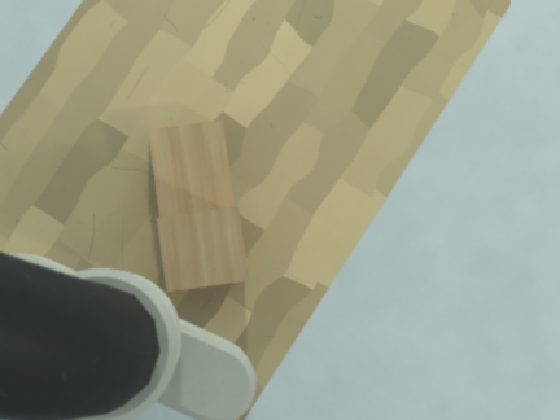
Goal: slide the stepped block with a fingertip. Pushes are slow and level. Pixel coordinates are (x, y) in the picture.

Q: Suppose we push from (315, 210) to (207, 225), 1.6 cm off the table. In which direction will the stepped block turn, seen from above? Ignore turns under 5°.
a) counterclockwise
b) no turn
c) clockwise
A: b
